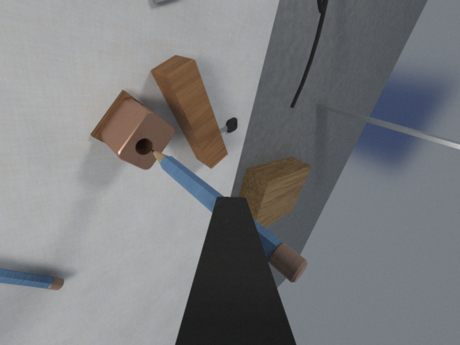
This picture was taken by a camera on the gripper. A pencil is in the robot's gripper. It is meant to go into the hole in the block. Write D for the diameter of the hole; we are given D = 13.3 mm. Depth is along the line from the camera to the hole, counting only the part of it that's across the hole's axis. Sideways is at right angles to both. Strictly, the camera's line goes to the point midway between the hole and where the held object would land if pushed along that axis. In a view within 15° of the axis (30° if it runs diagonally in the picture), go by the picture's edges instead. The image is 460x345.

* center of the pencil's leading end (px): x=151, y=149
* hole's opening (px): x=144, y=146
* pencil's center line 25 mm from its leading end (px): x=169, y=164
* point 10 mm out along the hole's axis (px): x=150, y=152
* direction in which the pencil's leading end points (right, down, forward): [-0.68, -0.45, 0.57]
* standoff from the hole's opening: 9.0 mm
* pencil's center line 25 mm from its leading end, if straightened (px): x=169, y=164
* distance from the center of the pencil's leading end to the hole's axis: 1.7 mm
